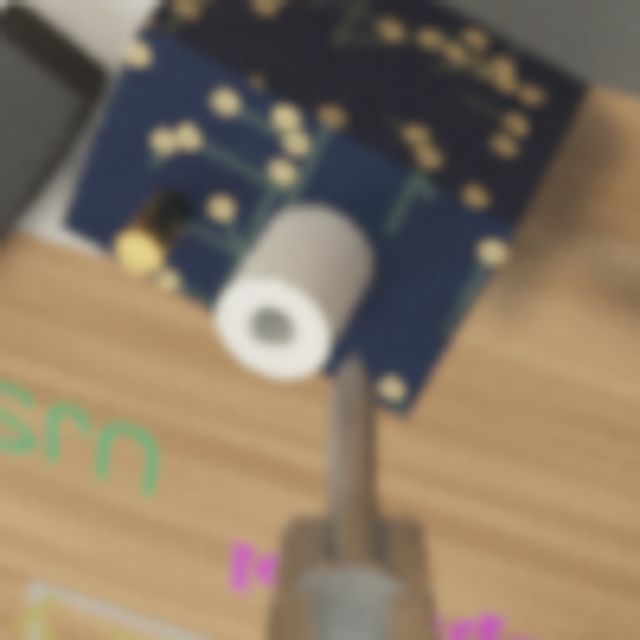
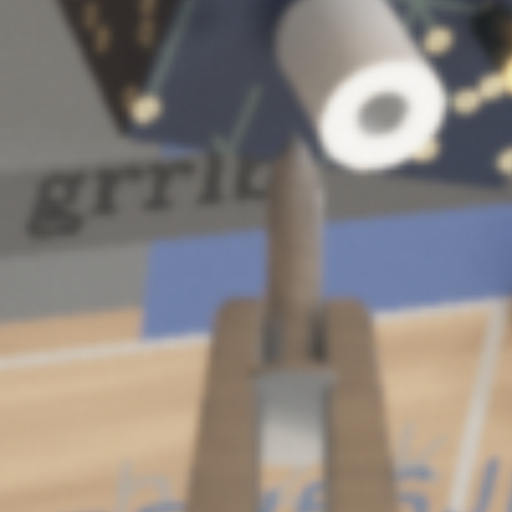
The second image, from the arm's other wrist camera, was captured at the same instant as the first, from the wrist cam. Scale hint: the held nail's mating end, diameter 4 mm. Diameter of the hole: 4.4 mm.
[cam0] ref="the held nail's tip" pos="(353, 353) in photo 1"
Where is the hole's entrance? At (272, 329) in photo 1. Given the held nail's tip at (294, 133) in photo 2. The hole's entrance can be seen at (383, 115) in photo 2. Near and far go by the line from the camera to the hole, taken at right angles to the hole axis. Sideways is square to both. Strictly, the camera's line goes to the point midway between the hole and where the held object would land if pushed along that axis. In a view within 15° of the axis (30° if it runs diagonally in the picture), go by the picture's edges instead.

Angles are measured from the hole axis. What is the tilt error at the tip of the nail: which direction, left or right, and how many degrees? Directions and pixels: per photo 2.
Right, 17°
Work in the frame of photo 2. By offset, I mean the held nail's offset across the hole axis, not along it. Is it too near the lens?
Yes
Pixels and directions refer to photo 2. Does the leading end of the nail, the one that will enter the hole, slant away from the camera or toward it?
away
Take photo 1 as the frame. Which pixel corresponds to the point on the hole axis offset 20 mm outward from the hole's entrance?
(180, 477)
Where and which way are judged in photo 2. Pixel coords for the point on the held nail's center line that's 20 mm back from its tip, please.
(293, 310)
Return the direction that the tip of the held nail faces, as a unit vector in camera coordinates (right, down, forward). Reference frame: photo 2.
[-0.01, -0.62, 0.79]
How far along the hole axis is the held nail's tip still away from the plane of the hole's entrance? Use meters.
0.000 m
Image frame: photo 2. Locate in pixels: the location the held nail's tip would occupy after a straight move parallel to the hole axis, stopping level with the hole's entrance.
(292, 130)
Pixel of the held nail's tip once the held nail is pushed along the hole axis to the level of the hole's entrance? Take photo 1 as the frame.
(355, 350)
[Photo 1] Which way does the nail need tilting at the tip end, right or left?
Right
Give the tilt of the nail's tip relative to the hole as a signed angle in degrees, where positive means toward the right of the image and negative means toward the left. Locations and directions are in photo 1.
-17°
